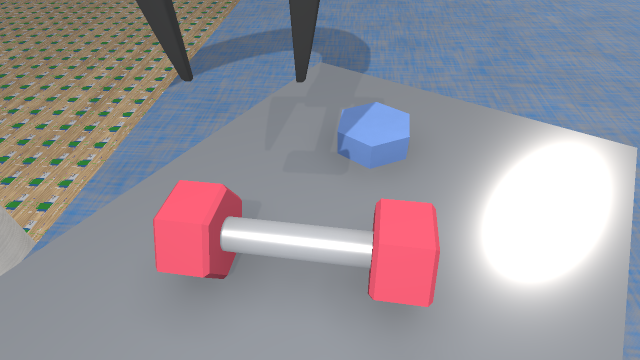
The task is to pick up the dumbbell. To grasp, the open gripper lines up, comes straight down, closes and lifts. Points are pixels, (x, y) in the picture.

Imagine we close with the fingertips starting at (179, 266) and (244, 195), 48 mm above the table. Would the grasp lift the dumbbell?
No
